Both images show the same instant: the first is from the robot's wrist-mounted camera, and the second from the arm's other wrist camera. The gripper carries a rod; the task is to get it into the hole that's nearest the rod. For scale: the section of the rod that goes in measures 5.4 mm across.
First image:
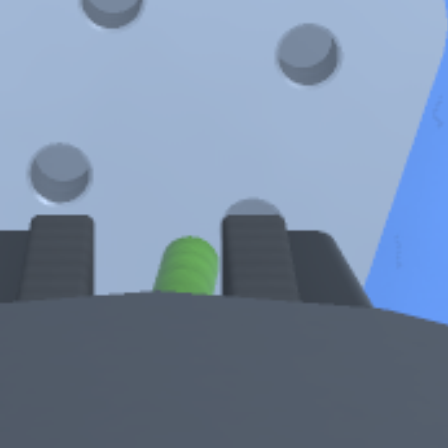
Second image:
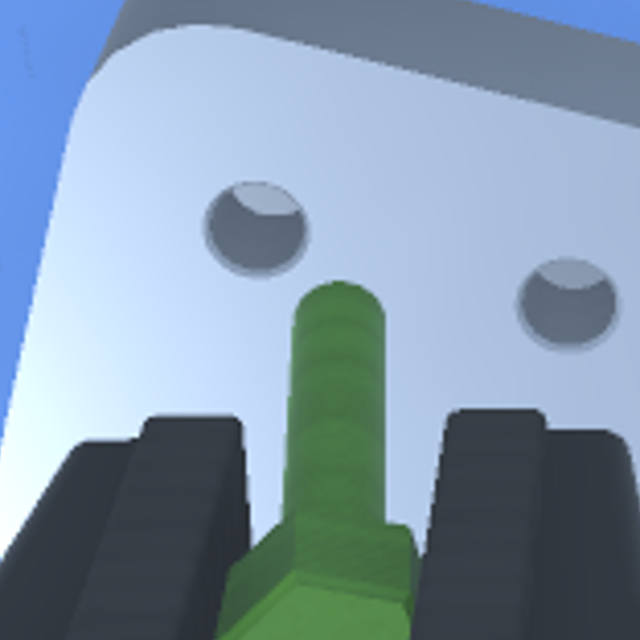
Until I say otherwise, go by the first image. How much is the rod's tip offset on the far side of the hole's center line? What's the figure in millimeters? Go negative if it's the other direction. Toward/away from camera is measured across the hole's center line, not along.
-1.0

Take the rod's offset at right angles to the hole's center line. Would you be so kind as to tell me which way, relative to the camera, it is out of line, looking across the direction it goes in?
Toward the camera

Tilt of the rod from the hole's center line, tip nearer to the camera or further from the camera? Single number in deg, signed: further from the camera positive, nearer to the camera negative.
0.9

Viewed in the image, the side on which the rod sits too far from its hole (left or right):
Left

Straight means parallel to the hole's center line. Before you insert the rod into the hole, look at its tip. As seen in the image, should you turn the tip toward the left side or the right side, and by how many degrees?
The left side, 5.3 degrees

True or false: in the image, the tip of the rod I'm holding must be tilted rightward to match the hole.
False
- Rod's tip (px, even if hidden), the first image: [190, 262]
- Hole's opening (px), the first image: [252, 230]
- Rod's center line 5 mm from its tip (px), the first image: [186, 279]
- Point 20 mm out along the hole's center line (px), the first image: [262, 297]
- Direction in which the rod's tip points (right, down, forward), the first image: [0.09, -0.24, 0.97]
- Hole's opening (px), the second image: [256, 230]
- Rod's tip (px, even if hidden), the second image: [339, 318]
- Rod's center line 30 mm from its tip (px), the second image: [331, 603]
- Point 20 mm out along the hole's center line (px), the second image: [208, 389]
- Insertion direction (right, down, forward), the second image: [0.00, -0.36, 0.93]
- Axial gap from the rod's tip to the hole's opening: 11.1 mm
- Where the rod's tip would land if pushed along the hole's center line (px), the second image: [359, 234]
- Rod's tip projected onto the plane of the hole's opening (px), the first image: [189, 226]
